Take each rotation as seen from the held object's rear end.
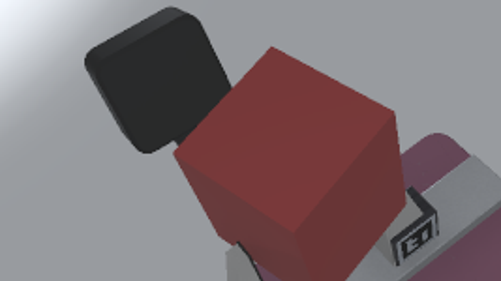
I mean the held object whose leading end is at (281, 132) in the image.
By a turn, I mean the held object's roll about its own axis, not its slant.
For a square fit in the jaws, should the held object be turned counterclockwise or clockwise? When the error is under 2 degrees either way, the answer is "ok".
counterclockwise
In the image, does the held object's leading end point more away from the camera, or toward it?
toward
